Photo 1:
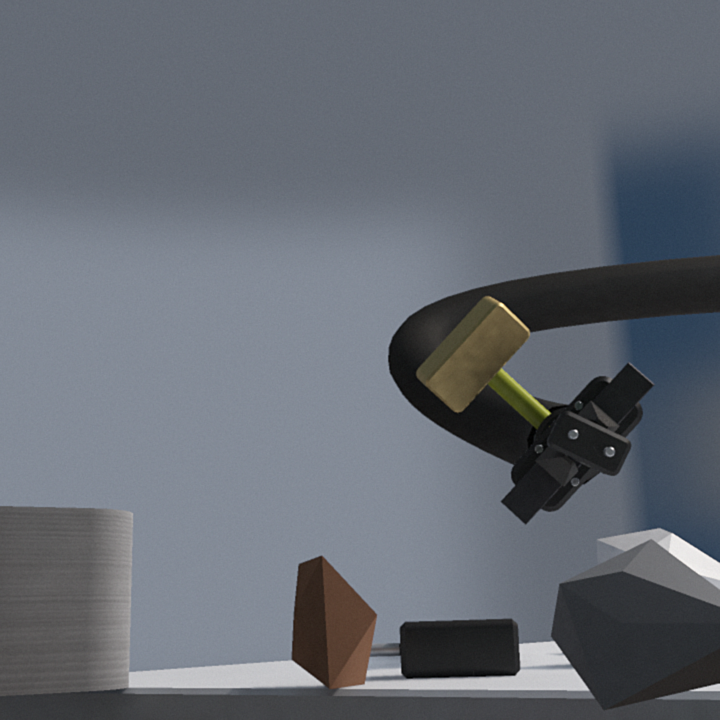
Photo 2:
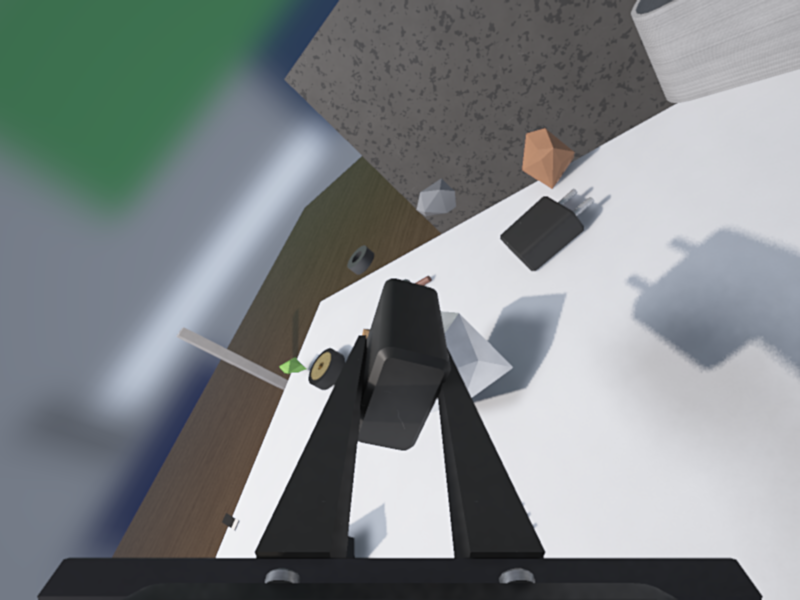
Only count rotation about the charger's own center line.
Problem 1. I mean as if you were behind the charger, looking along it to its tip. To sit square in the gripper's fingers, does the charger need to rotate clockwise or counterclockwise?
Counterclockwise
